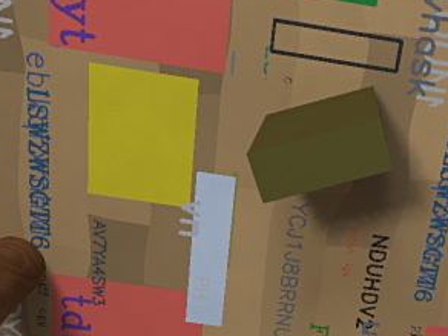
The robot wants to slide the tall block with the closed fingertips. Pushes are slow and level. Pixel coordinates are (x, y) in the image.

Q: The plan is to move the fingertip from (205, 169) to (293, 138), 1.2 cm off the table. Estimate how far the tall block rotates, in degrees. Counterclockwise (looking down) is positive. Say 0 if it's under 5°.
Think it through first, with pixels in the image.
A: In the image, it goes mostly right.
The center of mass is at (323, 139). Projected to the push's height, it's at (324, 127).
The push's line passes through the center of mass.
Pushing right, through the center of mass, slides it with almost no turn.
Answer: 0
